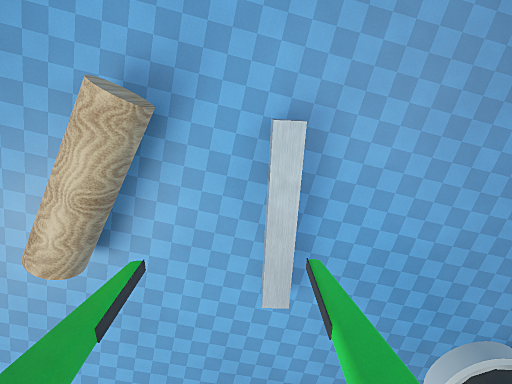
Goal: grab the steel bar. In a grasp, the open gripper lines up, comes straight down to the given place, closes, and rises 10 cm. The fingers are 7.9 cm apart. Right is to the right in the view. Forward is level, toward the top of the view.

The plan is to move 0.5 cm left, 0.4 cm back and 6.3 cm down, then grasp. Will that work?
No.

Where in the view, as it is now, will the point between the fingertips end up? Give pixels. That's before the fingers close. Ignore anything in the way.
[226, 219]

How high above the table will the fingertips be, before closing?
0.3 cm
